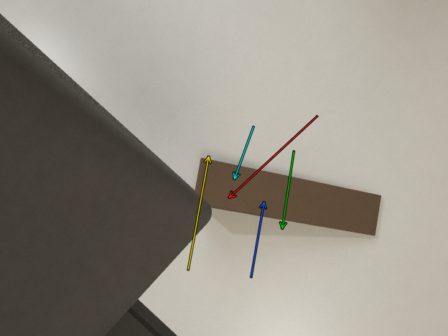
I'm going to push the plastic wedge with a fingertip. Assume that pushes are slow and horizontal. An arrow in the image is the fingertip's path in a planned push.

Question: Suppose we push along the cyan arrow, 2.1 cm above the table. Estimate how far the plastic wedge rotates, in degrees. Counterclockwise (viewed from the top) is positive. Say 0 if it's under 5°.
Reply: 11
